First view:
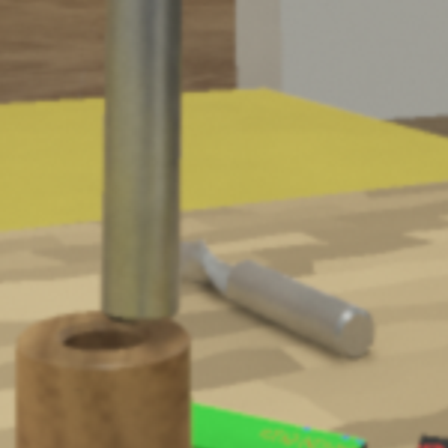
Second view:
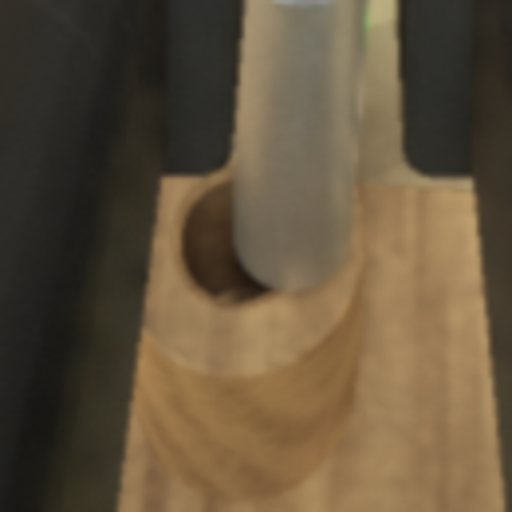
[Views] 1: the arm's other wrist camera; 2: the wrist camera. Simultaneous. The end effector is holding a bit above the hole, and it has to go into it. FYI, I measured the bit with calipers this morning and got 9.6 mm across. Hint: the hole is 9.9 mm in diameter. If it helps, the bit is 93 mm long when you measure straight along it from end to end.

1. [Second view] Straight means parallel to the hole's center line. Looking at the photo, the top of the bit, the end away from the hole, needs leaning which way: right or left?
left
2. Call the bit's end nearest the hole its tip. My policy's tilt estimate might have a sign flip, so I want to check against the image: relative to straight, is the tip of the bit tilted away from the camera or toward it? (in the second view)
The tip is tilted toward the camera.
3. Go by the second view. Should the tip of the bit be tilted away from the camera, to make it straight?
Yes
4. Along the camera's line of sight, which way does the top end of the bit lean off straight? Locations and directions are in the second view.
Away from the camera
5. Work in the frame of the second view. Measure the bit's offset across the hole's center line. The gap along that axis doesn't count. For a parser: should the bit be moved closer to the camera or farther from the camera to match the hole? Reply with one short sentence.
It should be moved farther from the camera.
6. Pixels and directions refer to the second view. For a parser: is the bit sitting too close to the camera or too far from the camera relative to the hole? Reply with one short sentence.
It is too close to the camera.
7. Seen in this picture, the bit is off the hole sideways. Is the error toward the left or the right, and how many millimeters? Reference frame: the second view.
Toward the right, 4.3 mm
